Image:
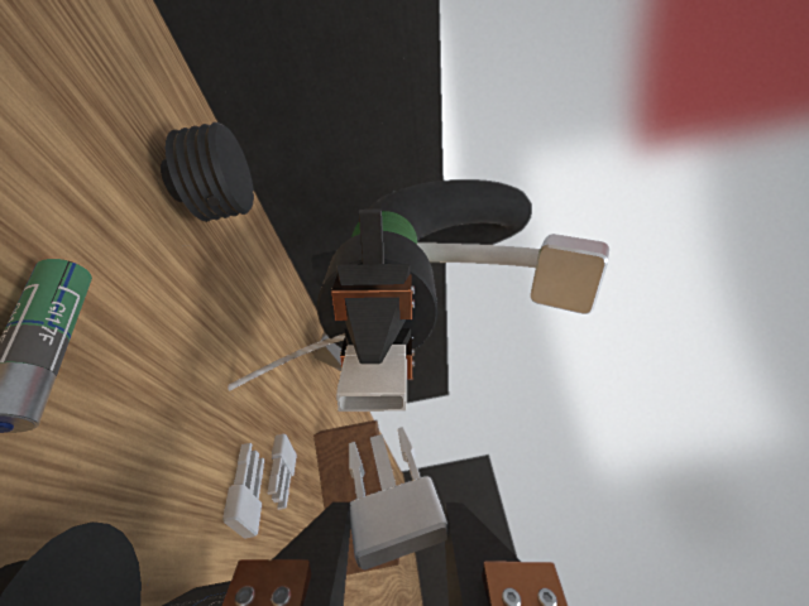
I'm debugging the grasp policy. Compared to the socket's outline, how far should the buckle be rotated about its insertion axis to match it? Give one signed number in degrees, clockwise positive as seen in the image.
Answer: 9°

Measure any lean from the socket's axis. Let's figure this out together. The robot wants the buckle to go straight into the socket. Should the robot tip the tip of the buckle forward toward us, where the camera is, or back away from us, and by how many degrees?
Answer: Forward toward us, 3 degrees.

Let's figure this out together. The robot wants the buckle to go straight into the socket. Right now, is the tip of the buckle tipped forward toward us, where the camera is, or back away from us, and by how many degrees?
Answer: Back away from us, 3 degrees.

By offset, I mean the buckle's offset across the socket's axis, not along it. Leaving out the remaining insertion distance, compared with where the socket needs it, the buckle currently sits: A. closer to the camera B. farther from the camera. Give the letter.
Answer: B

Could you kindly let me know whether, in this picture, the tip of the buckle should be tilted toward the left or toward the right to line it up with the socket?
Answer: The tip should be tilted toward the right.

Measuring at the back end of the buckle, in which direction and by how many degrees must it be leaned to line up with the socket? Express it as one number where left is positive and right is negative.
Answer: +13°

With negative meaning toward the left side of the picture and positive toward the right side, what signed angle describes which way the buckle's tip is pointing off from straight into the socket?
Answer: -13°

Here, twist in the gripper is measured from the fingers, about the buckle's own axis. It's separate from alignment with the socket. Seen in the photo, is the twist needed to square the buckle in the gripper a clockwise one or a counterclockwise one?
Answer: It's a clockwise twist.

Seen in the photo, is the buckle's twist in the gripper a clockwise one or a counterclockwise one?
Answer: It's a counterclockwise twist.

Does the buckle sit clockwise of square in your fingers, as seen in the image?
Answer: No

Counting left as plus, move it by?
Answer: 4 mm
